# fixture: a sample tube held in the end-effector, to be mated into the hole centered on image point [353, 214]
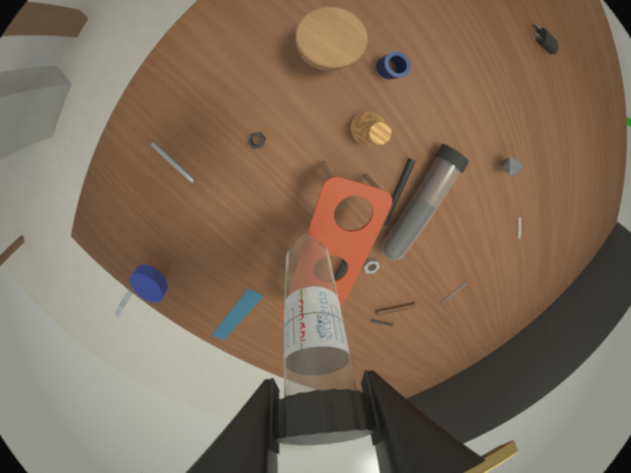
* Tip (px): [306, 237]
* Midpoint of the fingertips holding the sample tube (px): [319, 382]
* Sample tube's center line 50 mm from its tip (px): [310, 288]
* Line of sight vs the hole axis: 29°
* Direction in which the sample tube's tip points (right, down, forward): [-0.08, -0.53, 0.84]
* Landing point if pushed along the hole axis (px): [306, 236]
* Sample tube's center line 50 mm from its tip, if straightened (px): [309, 288]
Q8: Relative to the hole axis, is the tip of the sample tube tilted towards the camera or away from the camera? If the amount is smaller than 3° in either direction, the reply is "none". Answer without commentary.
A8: none
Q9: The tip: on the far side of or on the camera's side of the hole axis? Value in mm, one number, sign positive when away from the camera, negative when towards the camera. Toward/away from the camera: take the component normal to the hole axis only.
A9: +7.7
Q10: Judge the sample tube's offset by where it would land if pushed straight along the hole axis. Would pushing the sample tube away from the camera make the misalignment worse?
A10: Yes
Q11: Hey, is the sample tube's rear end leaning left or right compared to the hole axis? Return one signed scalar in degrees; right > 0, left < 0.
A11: +1
